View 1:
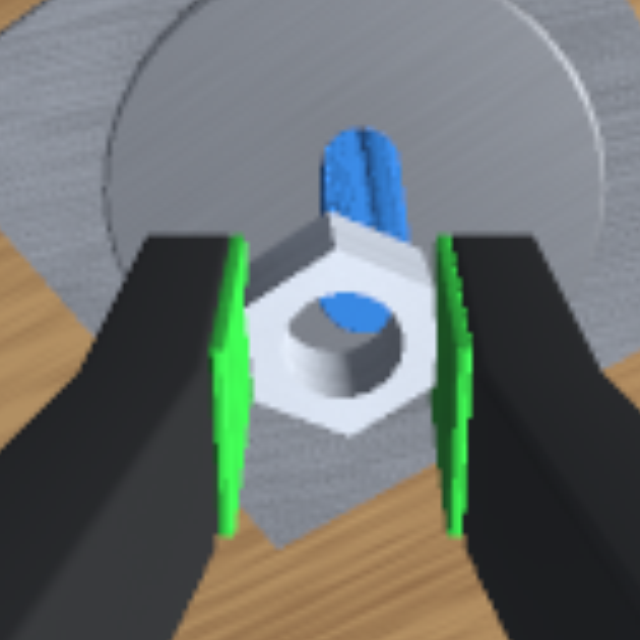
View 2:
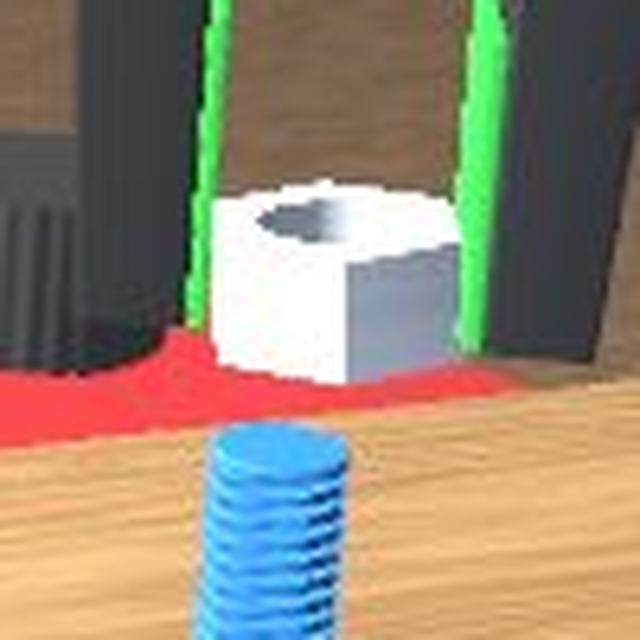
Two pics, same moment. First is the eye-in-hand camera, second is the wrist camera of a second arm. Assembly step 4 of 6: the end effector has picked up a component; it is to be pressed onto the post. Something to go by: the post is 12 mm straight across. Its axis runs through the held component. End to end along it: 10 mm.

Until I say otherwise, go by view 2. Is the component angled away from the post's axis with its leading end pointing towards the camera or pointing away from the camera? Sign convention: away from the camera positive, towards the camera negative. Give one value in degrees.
-1
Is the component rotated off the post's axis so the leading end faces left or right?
Right
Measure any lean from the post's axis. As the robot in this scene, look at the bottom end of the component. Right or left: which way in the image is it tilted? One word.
right
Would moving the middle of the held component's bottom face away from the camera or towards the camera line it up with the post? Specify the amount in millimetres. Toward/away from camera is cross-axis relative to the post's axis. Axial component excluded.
4 mm away
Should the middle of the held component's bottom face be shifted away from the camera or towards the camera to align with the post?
Away
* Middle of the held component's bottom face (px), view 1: (335, 302)
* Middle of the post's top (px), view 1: (365, 292)
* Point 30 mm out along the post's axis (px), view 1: (371, 423)
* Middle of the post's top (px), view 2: (280, 446)
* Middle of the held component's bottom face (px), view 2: (334, 342)
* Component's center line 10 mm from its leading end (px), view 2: (334, 223)
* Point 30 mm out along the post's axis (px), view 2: (309, 97)
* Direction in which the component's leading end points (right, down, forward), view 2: [0.03, 0.98, 0.19]
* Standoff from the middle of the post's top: 11 mm
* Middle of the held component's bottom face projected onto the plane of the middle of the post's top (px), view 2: (323, 467)
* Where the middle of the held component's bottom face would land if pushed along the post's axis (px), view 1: (335, 262)
